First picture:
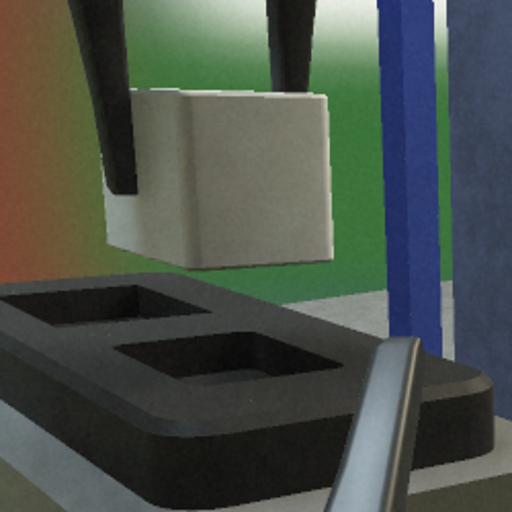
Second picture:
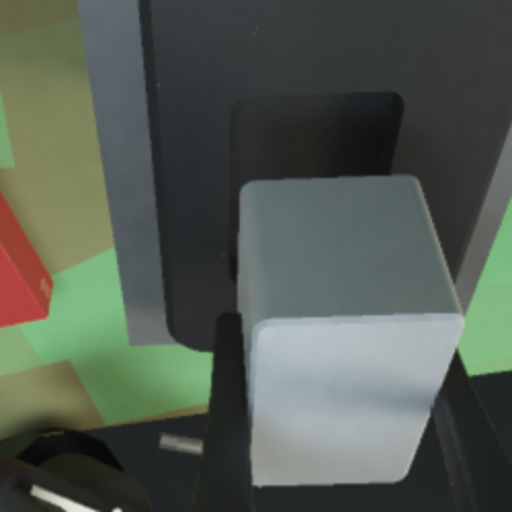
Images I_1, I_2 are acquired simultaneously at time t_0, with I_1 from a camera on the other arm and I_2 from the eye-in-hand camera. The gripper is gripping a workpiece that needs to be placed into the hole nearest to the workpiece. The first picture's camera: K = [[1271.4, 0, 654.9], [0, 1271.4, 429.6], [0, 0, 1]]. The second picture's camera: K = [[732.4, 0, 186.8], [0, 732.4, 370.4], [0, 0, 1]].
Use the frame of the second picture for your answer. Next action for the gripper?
It's lined up and straight, so guide it straight in.
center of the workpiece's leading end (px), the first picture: (218, 254)
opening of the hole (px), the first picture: (225, 356)
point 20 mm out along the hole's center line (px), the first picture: (217, 247)
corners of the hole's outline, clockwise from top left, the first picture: (106, 346), (250, 330), (350, 366), (194, 388)
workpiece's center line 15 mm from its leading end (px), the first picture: (213, 169)
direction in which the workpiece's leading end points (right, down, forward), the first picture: [-0.03, 0.97, 0.25]
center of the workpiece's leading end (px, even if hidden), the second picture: (316, 275)
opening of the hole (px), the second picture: (306, 200)
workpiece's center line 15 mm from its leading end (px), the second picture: (328, 344)
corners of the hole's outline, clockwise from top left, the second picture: (230, 96), (408, 90), (366, 282), (228, 285)
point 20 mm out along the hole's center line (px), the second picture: (318, 278)
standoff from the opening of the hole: 19 mm
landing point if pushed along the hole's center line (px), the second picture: (305, 203)
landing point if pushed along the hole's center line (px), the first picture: (225, 356)
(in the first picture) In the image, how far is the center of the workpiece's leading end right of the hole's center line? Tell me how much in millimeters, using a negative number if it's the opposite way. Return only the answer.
0
